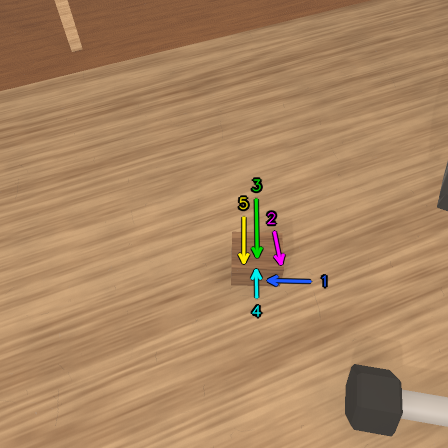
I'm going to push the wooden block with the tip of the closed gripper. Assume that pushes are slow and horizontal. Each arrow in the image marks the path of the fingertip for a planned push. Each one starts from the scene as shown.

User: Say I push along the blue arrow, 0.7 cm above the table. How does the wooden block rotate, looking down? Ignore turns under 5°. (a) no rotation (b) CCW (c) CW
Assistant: c

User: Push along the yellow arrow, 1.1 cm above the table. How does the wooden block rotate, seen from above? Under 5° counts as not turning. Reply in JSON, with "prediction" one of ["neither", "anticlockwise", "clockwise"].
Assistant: {"prediction": "anticlockwise"}
